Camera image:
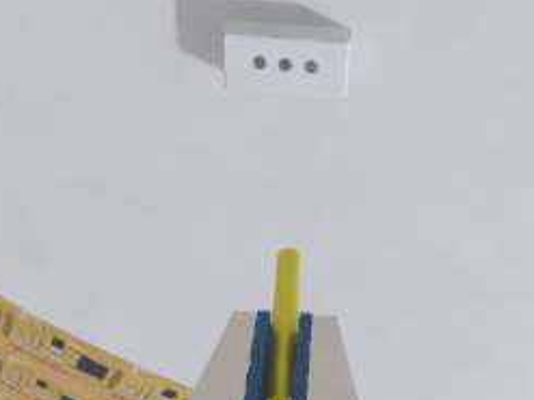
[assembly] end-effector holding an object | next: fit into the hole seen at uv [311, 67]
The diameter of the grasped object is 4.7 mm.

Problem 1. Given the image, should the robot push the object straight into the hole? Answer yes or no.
No. Swing the object's rear end 4.4° to the left, pivoting on its tip. Shift the object 2.9 mm to the left and 5.1 mm further from the camera. Then push it straight in.
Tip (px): (288, 255)
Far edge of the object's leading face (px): (287, 263)
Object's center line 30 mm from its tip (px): (281, 382)
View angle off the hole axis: 29.3°
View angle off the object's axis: 46.9°
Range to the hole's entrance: 19.4 cm
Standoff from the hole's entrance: 87.0 mm
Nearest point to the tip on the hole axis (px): (271, 269)
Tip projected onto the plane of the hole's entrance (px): (322, 55)
